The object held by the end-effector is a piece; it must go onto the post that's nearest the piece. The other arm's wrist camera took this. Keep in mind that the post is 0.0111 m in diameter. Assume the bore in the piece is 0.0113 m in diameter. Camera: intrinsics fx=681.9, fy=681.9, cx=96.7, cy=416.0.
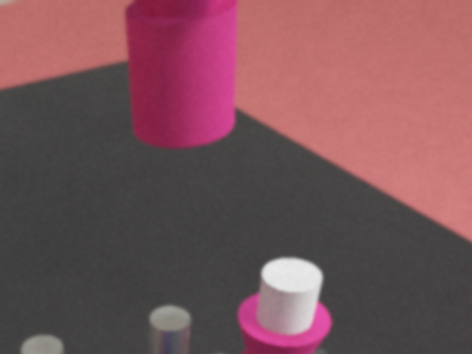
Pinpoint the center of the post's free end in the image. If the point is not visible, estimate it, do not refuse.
[169, 318]
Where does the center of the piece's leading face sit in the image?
[183, 126]
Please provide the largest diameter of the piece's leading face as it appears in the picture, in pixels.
100
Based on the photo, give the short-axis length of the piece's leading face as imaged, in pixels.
42
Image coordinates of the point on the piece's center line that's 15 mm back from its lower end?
[181, 54]
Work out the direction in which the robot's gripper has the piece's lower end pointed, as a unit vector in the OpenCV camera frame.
[0.11, 0.69, 0.71]
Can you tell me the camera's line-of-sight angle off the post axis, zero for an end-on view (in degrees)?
53
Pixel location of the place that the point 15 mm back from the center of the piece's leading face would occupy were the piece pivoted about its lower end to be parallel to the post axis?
[186, 53]
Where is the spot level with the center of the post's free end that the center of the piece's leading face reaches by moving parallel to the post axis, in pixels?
[174, 315]
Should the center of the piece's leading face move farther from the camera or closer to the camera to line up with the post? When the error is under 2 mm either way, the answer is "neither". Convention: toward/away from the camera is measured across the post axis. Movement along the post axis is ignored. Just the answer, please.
neither
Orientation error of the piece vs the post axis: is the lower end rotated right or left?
Right
